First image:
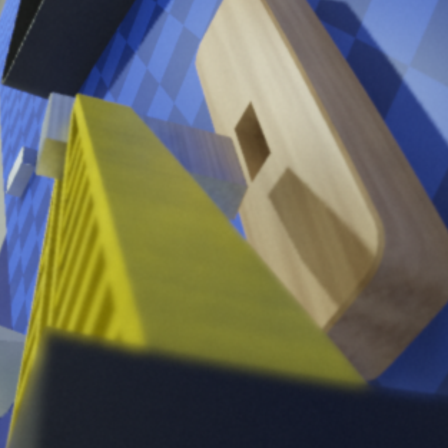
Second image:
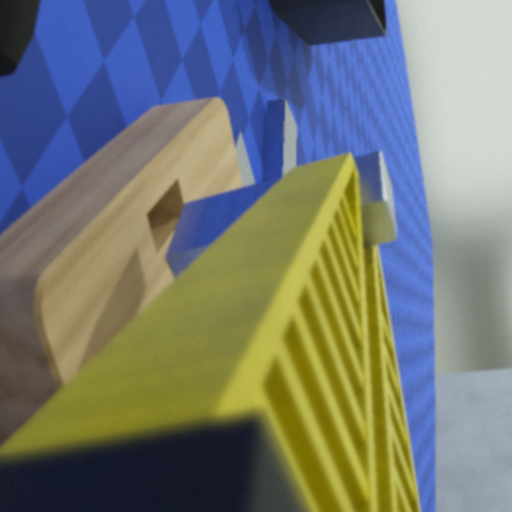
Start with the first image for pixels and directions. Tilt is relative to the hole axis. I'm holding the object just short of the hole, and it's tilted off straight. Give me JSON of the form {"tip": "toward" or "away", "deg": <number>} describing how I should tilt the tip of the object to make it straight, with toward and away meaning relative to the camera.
{"tip": "away", "deg": 8}

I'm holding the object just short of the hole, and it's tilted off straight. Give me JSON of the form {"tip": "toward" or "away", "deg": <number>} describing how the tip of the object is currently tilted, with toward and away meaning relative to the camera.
{"tip": "toward", "deg": 8}

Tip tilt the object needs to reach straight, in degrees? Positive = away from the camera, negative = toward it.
+8°

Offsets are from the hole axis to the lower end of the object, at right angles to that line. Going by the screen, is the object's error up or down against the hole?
The error is down on the screen.

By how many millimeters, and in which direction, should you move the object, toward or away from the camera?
14.2 mm away from the camera

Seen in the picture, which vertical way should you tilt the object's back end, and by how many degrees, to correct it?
Up, 4°

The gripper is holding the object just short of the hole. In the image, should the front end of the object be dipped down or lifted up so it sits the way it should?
down

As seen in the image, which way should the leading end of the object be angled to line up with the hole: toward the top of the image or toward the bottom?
bottom
